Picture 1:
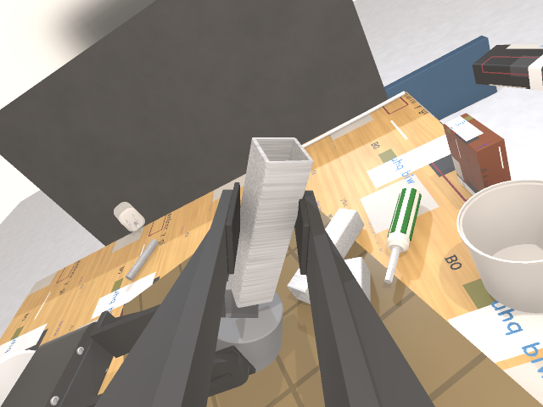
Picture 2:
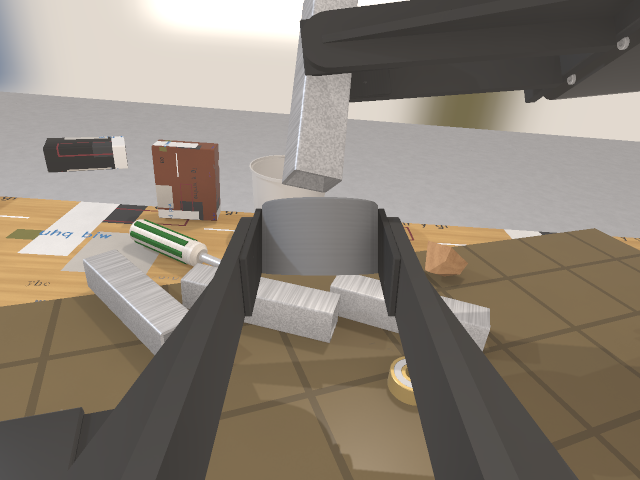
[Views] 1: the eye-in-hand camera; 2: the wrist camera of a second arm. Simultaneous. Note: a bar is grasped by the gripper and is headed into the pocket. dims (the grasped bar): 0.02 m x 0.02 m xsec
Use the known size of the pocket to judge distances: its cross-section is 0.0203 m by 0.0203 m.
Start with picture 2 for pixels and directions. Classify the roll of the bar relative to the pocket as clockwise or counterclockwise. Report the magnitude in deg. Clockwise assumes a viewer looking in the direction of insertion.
Counterclockwise, 20 degrees

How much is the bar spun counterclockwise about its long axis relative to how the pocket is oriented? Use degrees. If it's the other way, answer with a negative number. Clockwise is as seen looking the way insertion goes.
+20

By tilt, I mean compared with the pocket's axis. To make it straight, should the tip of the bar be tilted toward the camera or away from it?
The tip should be tilted 10° away from the camera.

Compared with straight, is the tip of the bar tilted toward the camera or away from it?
The tip is tilted 10° toward the camera.

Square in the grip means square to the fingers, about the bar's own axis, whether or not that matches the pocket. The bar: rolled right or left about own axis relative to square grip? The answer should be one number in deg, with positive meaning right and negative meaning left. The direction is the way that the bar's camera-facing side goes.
+20

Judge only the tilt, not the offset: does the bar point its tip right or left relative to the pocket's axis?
Left

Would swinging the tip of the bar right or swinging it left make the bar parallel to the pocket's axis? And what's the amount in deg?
Right, 6 degrees

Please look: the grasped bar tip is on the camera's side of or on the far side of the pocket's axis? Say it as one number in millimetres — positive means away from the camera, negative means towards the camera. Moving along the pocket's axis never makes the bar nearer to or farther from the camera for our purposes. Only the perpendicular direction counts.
+5.6

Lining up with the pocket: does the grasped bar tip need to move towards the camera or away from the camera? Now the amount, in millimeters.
Towards, 5.6 mm
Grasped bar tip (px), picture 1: [250, 289]
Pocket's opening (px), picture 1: [240, 303]
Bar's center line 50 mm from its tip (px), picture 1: [266, 220]
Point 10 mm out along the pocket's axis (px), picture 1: [239, 290]
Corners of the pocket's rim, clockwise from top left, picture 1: [224, 289], [259, 289], [258, 317], [219, 317]
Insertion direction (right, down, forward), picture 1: [-0.01, 0.85, 0.53]
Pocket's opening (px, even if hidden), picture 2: [312, 204]
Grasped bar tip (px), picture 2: [311, 182]
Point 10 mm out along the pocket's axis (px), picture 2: [312, 178]
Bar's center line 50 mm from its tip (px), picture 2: [322, 72]
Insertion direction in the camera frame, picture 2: [0.00, 1.00, -0.03]
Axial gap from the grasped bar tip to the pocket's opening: 9.7 mm
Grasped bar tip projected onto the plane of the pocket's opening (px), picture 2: [311, 205]
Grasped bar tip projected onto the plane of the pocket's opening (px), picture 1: [250, 302]
